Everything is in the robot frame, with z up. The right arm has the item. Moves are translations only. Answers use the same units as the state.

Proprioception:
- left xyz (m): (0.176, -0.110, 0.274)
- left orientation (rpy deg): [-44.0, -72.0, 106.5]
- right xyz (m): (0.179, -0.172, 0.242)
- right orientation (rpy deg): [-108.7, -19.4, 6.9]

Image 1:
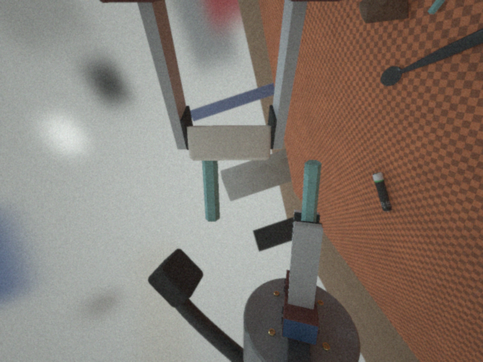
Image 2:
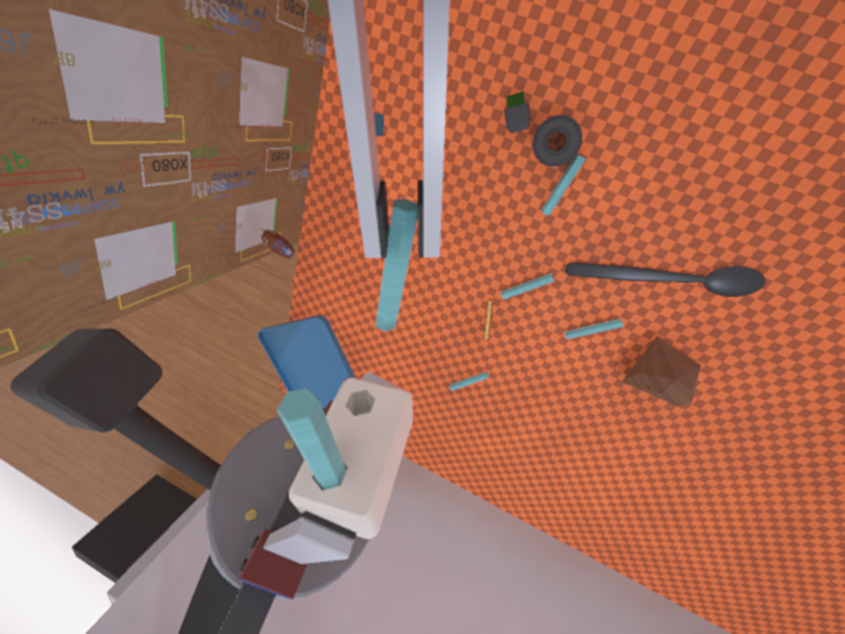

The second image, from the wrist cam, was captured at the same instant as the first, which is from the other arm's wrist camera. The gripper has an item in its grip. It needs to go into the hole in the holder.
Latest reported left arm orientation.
[-44.0, -72.0, 106.5]

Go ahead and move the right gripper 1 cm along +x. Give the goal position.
(0.189, -0.172, 0.242)
